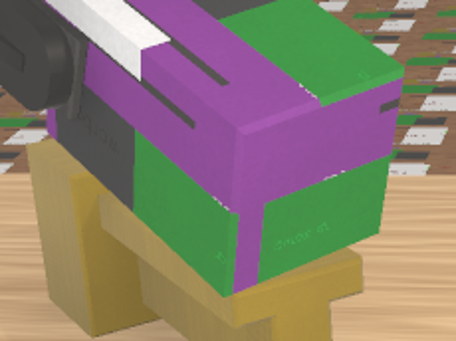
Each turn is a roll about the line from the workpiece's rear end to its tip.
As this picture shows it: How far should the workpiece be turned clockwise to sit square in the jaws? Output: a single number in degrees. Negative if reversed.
9
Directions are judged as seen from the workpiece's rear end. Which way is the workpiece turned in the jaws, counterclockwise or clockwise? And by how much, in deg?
clockwise, 9°
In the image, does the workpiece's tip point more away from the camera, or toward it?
toward
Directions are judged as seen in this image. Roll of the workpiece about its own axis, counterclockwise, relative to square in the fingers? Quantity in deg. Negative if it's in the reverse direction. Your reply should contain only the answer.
9
